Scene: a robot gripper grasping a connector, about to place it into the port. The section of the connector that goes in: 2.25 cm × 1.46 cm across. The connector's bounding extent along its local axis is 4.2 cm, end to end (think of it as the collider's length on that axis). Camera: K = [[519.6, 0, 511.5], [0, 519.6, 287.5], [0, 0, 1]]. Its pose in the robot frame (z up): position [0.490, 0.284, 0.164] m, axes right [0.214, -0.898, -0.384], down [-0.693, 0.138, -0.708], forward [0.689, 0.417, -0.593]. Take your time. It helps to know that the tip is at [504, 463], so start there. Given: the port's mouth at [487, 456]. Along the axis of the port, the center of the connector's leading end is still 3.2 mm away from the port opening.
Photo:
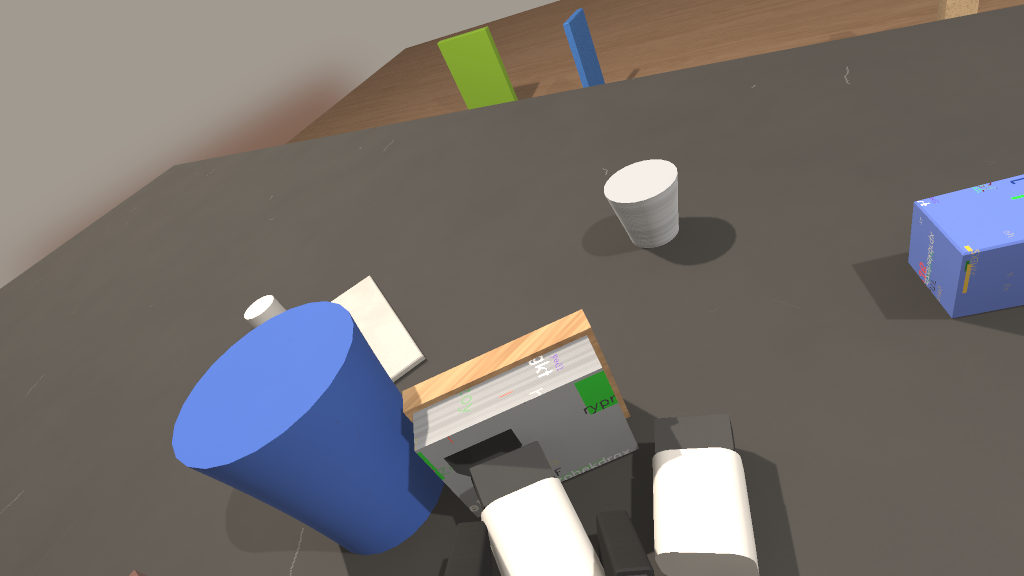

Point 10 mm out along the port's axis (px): [492, 483]
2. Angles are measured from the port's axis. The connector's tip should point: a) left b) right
b
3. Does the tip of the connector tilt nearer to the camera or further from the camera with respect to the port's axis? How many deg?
Nearer, 13 deg
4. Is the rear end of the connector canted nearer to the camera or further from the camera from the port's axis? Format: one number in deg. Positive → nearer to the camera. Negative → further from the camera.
-13
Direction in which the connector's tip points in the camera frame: [-0.39, -0.68, 0.62]
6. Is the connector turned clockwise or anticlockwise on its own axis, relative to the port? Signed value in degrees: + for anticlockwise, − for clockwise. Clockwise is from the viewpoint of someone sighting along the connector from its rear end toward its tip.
-19
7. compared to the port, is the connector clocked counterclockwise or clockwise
clockwise
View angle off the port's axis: 53 deg
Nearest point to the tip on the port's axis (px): [488, 464]
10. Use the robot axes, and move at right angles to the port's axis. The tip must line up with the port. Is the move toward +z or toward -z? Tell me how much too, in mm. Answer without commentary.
+z, 3 mm
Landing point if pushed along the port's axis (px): [502, 455]
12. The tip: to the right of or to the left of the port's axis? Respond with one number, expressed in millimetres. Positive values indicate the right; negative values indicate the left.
5
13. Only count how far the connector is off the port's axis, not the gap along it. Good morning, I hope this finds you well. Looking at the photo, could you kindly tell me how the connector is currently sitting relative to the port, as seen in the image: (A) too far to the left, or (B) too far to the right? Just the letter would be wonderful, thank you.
B
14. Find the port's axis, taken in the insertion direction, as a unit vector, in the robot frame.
[0.90, 0.43, 0.00]
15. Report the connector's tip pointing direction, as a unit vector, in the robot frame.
[0.81, 0.52, 0.27]
